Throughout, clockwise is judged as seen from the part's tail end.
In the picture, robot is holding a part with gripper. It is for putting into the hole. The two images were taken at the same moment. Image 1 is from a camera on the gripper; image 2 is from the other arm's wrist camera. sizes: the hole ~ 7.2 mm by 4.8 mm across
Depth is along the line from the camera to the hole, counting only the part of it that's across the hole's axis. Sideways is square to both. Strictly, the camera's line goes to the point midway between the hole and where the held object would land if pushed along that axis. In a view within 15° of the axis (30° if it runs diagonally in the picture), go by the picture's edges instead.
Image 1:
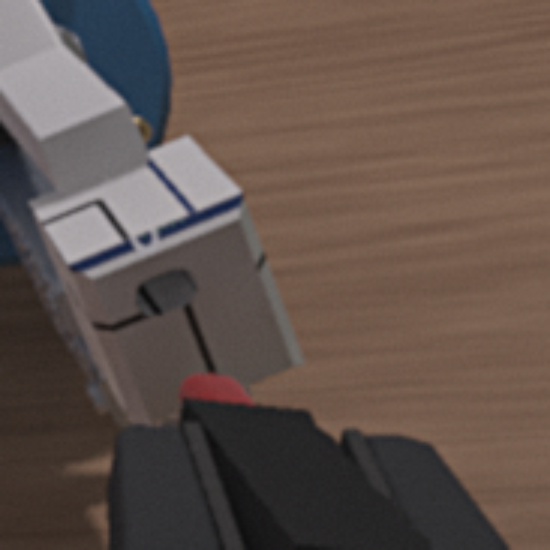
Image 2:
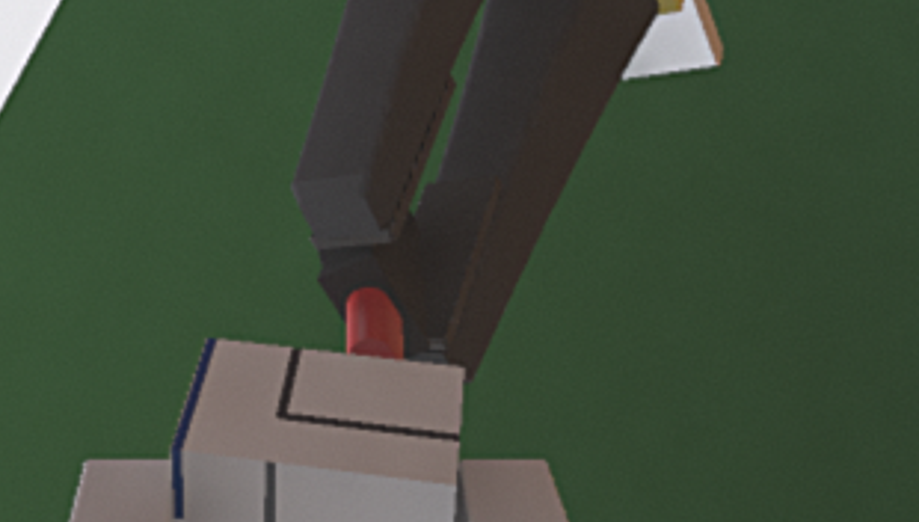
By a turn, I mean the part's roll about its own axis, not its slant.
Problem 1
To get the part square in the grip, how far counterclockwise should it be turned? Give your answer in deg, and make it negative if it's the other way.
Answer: 6
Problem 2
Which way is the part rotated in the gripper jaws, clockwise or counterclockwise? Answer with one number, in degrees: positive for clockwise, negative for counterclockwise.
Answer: 6
